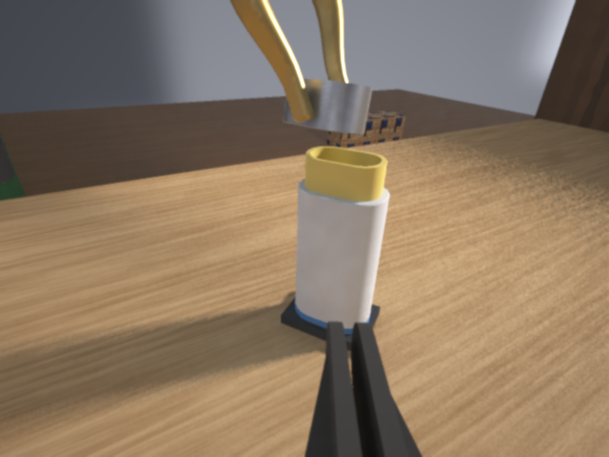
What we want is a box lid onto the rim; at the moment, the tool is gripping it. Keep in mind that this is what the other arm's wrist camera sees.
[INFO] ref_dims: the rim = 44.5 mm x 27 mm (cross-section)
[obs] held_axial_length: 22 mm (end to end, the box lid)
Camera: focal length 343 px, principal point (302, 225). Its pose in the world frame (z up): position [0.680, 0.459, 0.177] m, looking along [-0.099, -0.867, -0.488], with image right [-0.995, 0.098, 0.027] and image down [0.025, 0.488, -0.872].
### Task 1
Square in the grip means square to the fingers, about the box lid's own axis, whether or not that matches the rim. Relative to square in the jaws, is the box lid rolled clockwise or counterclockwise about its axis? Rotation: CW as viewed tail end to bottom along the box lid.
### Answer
Clockwise

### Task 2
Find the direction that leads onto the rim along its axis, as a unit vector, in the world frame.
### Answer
[0.00, 0.00, -1.00]

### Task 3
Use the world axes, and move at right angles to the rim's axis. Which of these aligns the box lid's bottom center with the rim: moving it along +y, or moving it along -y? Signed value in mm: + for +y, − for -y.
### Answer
+8.5

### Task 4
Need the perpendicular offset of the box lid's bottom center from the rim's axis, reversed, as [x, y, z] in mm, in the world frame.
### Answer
[-12.5, 8.5, 0.0]

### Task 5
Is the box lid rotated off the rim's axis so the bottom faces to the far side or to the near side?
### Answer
Near side

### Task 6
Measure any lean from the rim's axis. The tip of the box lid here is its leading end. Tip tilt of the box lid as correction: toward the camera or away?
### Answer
As correction, the tip should be tilted 10° away from the camera.

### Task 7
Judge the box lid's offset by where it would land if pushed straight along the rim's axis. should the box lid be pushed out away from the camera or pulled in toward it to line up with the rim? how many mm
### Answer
pulled in toward the camera, 5.9 mm

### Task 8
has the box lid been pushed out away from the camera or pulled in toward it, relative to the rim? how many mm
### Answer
pushed out away from the camera, 5.9 mm

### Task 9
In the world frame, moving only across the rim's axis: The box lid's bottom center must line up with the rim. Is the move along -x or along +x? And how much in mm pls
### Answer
-x, 12.5 mm

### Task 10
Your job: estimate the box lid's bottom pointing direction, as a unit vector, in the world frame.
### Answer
[0.12, 0.16, -0.98]

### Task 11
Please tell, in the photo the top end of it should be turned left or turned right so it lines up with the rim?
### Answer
left

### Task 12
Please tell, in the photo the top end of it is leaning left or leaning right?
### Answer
right

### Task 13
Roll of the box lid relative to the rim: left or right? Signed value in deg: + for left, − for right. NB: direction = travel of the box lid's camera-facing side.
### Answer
+22

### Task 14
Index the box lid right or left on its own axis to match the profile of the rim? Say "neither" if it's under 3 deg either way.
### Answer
Right

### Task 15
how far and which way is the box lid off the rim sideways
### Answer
13.9 mm left
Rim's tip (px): (345, 156)
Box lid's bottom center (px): (322, 127)
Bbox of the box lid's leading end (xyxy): [283, 121, 363, 134]
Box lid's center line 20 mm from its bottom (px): (327, 88)
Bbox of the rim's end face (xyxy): [306, 146, 387, 167]
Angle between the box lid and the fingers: 26 deg
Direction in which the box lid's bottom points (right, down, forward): [-0.13, 0.93, 0.33]
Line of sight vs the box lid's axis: 87 deg
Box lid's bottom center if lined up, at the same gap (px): (347, 131)
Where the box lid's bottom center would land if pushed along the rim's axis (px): (320, 151)
